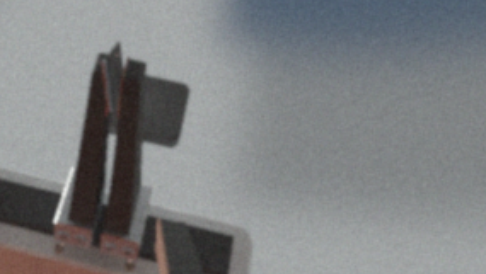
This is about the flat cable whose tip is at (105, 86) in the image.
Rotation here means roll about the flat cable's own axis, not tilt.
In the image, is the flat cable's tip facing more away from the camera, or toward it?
toward

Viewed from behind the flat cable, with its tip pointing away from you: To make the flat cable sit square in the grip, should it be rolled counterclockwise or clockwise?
counterclockwise

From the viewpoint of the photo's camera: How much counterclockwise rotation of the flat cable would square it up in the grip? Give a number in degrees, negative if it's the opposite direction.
-18

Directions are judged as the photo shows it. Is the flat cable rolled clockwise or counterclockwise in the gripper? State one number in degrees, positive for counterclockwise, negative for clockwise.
18

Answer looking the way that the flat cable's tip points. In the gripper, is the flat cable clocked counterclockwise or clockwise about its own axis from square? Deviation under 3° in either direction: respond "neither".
clockwise
